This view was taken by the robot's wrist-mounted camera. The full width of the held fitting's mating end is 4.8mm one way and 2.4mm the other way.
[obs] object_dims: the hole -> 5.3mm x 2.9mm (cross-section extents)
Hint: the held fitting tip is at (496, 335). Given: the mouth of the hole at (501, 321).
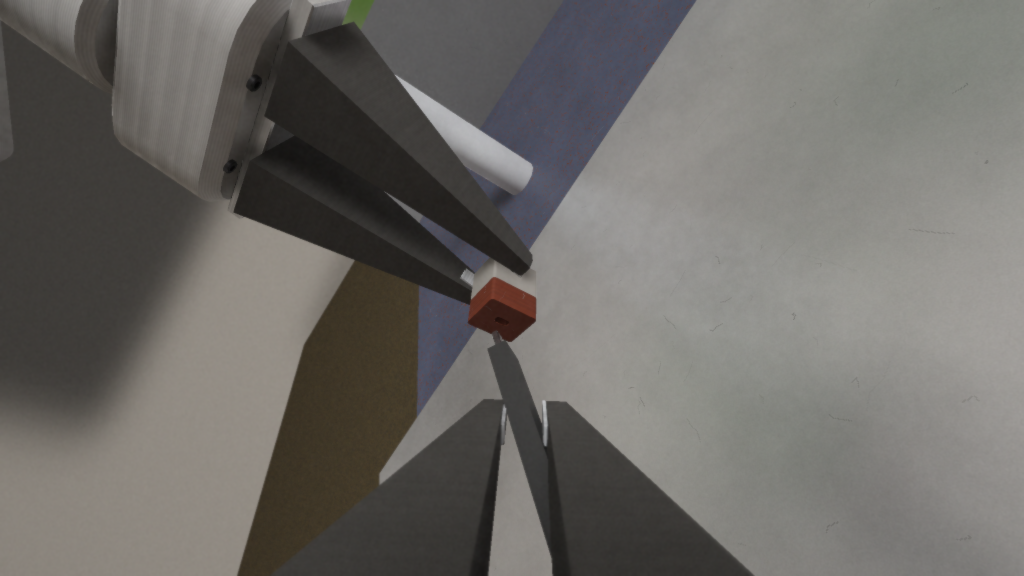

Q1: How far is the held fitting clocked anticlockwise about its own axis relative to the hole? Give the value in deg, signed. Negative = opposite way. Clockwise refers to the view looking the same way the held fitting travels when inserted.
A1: -33

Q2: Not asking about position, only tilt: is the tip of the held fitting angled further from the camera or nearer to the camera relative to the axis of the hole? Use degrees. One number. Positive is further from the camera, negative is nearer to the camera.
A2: 10

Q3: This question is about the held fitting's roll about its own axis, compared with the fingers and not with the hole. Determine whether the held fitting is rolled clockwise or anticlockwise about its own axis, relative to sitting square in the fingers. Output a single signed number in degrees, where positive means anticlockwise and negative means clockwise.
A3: 23

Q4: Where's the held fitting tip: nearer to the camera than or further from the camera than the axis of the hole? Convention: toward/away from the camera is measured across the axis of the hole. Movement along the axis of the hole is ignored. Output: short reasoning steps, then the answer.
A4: Tip at (496, 335), hole at (501, 321)
Gap along the axis ≈ 4.2 mm
Pushed straight in, it lands at (497, 325)
Its miss has a component of 4.7 px further from the camera
Scale that way ≈ 1.77 px/mm
Offset = 4.7 / 1.77 = 2.7 mm
Final answer: further

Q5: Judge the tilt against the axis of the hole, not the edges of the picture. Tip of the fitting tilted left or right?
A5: Left

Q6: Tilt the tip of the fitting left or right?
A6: Right
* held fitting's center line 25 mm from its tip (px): (514, 389)
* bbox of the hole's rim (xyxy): [493, 316, 510, 326]
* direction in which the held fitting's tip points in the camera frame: [-0.27, -0.59, 0.76]
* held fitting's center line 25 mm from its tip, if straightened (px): (491, 398)
